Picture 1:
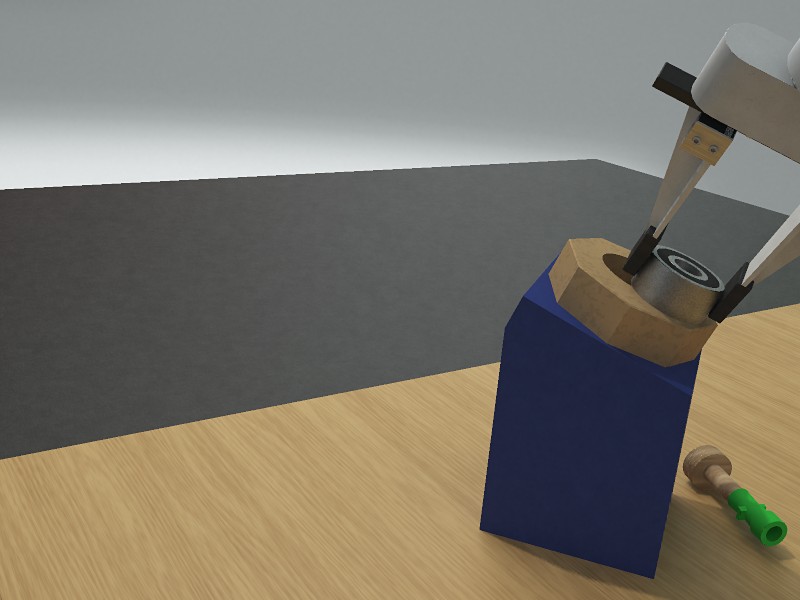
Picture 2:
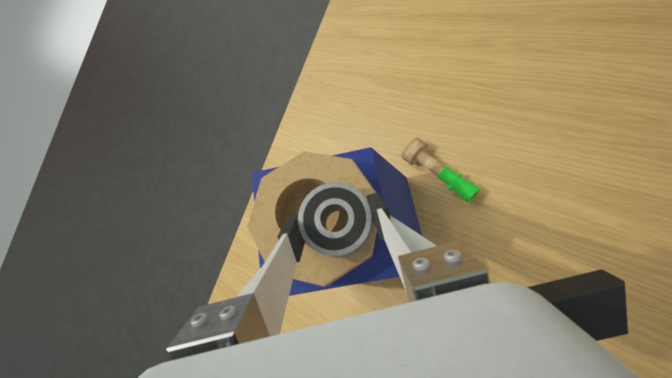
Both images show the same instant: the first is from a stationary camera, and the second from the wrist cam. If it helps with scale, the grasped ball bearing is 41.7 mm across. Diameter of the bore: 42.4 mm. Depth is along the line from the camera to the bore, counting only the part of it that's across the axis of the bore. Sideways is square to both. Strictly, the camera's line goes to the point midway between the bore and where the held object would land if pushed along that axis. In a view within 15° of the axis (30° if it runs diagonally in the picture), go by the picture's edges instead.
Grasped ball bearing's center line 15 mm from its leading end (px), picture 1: [682, 276]
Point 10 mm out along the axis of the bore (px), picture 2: [303, 206]
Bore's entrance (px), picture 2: [306, 209]
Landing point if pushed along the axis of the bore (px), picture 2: [338, 223]
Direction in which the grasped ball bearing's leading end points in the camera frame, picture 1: [-0.41, 0.81, 0.43]
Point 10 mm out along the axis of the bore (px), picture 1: [647, 260]
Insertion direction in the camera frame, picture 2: [0.13, 0.27, 0.95]
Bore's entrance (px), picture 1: [637, 275]
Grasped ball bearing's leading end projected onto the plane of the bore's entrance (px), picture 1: [666, 300]
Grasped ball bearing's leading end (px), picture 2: [338, 223]
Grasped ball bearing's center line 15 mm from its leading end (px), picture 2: [335, 219]

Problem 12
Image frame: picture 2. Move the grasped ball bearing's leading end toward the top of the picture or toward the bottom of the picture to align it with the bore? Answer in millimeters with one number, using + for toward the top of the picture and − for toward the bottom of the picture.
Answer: 9.5

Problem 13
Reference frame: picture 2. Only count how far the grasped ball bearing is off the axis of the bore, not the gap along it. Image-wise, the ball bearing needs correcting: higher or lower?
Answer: Higher
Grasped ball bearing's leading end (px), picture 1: [666, 300]

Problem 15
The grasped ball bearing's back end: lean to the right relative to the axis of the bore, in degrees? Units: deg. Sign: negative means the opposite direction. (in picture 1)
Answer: 0

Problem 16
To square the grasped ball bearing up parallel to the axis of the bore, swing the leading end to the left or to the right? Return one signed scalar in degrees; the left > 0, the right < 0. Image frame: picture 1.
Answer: 0
